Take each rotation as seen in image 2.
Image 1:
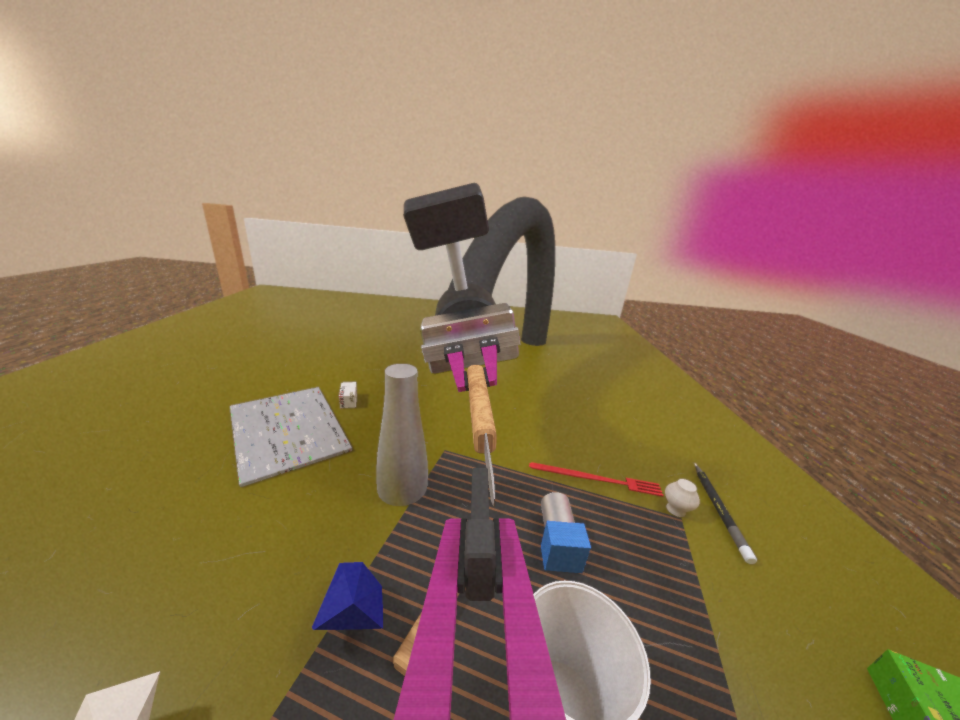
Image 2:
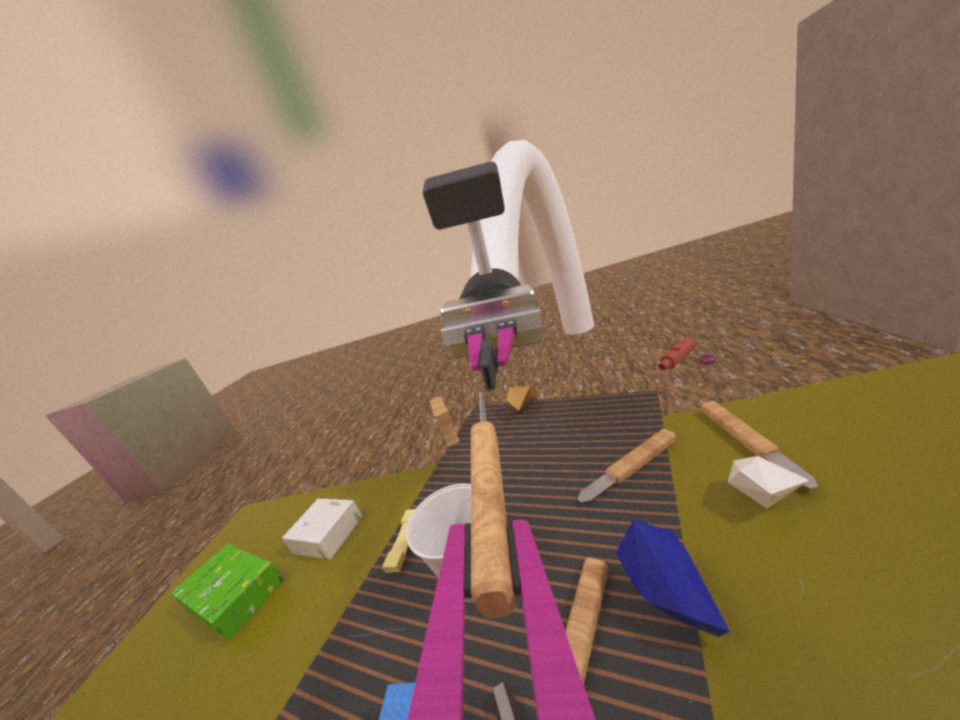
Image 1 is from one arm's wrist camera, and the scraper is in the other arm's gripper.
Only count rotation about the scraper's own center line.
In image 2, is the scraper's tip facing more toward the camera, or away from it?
away
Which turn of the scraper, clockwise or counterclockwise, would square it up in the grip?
clockwise
